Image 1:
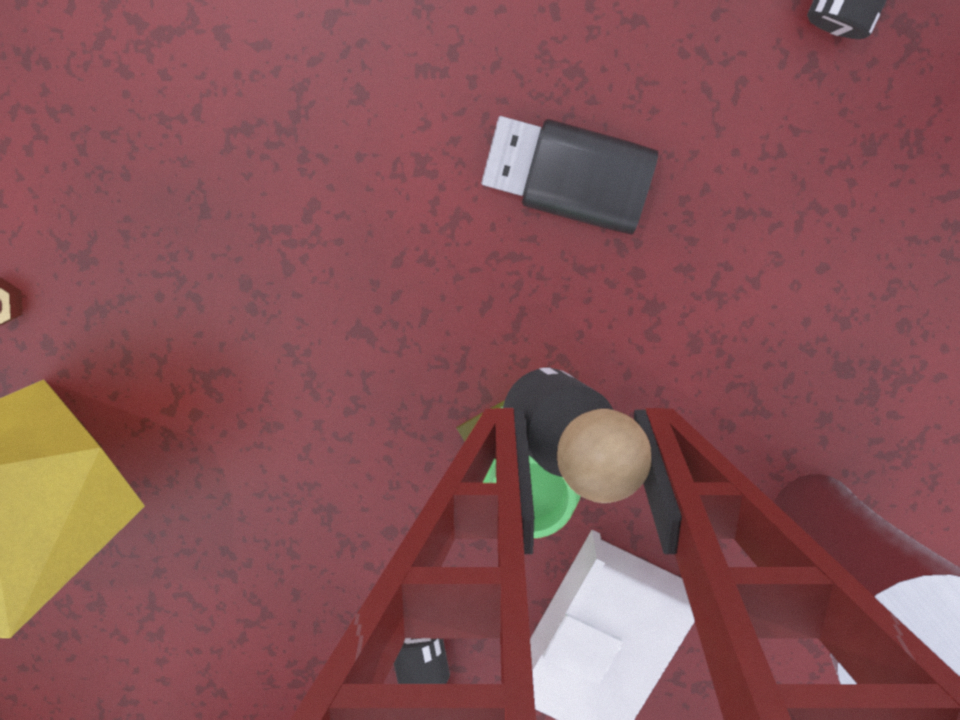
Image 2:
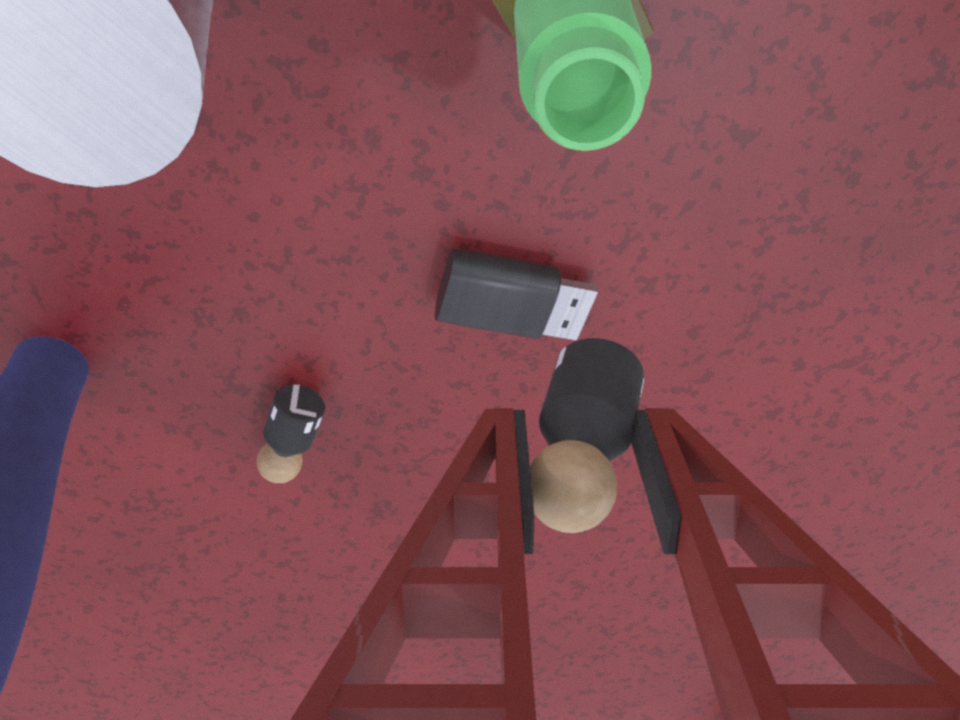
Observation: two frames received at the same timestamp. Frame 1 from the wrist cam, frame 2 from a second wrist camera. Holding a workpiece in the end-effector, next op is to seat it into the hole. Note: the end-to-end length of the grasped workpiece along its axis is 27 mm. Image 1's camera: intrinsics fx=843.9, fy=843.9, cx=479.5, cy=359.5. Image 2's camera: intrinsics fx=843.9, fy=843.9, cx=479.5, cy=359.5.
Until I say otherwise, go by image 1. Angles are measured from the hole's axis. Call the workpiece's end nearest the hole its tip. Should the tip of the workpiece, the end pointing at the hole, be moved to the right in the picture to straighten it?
Yes

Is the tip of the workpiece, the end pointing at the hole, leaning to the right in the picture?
No

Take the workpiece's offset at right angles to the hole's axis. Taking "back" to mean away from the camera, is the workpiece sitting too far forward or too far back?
too far forward

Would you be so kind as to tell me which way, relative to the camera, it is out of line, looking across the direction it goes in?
Toward the camera

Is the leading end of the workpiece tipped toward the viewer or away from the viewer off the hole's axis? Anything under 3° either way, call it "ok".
Toward

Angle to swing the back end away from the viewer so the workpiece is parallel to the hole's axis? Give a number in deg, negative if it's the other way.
-5
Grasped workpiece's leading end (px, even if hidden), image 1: (542, 409)
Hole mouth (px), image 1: (532, 497)
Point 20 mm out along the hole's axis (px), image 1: (540, 540)
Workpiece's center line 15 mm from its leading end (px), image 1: (582, 439)
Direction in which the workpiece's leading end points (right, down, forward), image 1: [-0.27, -0.20, 0.94]
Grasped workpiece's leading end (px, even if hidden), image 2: (600, 369)
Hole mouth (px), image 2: (589, 102)
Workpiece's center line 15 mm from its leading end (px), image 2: (580, 446)
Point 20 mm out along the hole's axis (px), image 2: (604, 173)
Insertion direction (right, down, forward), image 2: [0.00, -0.69, 0.73]
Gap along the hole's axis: 31.2 mm
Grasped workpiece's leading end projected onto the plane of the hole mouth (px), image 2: (581, 241)
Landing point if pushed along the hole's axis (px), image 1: (530, 367)
